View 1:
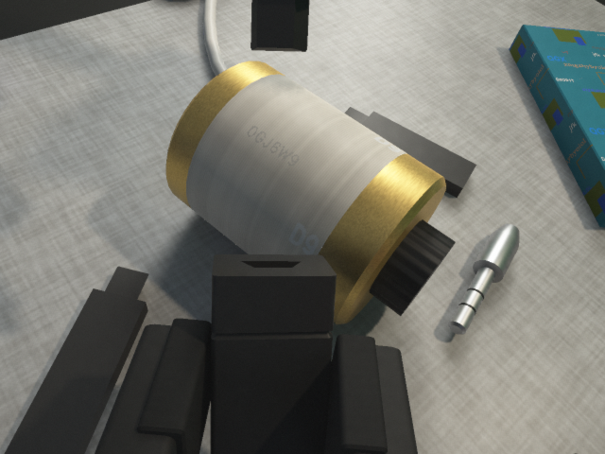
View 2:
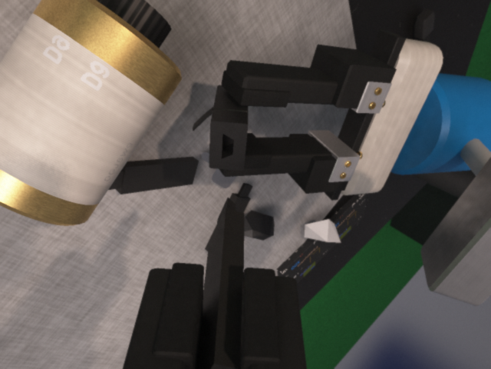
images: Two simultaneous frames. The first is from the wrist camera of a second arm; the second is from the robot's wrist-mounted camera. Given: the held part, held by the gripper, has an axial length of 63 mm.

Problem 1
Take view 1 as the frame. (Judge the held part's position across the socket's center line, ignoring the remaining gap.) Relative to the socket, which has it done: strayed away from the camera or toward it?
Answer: toward
